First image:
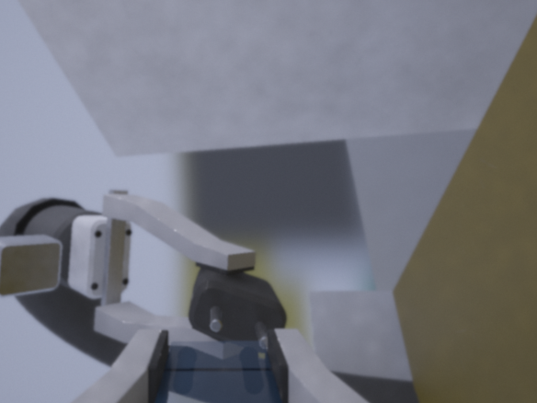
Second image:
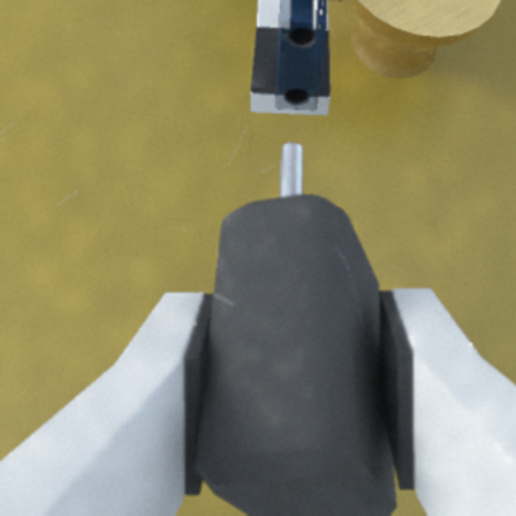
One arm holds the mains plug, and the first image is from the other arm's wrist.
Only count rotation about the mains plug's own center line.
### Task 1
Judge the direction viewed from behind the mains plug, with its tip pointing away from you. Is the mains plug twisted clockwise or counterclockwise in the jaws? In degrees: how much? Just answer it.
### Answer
16° counterclockwise
